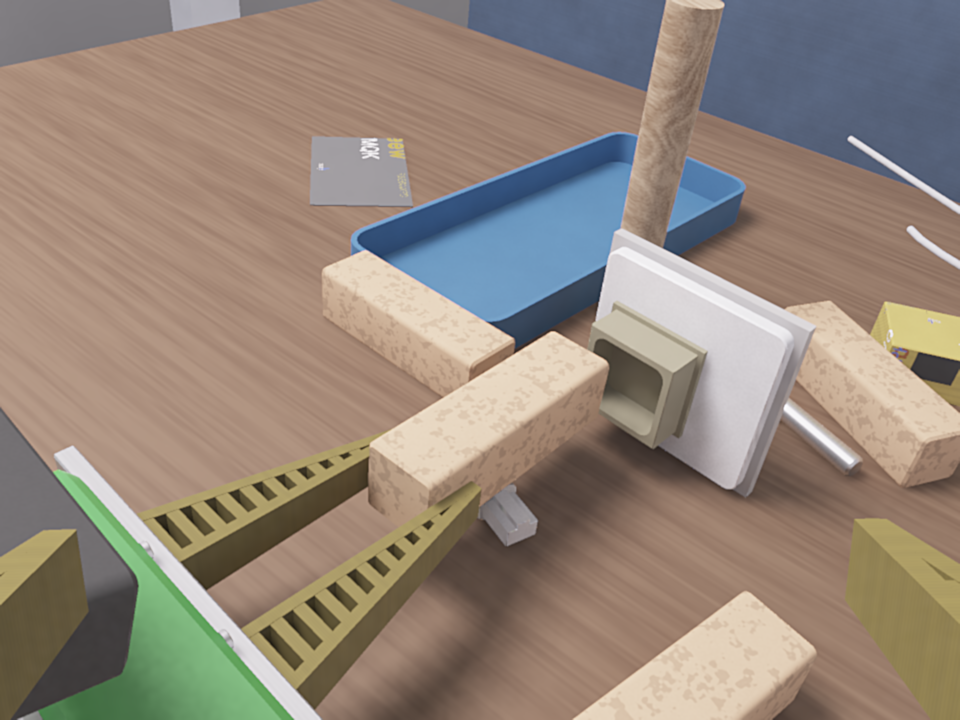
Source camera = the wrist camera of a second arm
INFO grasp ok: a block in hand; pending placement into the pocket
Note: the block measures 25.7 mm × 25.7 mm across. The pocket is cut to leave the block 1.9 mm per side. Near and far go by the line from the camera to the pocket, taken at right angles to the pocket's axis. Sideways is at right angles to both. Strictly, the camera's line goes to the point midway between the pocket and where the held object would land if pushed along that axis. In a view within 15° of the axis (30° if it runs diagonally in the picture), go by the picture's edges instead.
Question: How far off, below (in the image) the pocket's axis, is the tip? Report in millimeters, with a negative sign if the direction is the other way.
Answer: -12.8
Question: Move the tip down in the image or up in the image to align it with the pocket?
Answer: down
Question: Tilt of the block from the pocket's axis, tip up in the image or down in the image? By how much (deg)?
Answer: up, 1.6°
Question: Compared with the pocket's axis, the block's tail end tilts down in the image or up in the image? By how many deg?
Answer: down, 1.6°
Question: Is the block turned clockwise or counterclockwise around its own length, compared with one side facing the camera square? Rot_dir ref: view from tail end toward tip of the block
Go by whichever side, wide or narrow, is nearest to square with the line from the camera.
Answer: counterclockwise
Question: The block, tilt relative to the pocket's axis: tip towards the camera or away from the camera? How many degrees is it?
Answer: away, 2.5°
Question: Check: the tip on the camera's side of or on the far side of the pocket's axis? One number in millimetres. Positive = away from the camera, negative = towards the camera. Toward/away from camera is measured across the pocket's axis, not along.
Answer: 5.8
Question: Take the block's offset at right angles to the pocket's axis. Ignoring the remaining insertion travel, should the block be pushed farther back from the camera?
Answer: No.
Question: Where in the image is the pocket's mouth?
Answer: [622, 387]
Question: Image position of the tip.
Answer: [574, 374]
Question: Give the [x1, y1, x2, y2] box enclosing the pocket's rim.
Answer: [583, 334, 665, 439]
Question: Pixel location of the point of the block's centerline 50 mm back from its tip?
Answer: [481, 438]
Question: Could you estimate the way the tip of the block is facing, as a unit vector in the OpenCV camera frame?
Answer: [0.65, -0.39, 0.65]
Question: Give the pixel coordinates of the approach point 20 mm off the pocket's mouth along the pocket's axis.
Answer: [586, 411]
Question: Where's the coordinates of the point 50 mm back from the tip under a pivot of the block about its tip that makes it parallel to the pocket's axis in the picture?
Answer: [475, 437]
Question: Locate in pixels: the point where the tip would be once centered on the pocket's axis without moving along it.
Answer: [604, 399]
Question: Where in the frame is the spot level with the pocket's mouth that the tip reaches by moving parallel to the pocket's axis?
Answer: [592, 363]
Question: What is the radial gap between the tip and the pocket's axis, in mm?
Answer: 14.0 mm
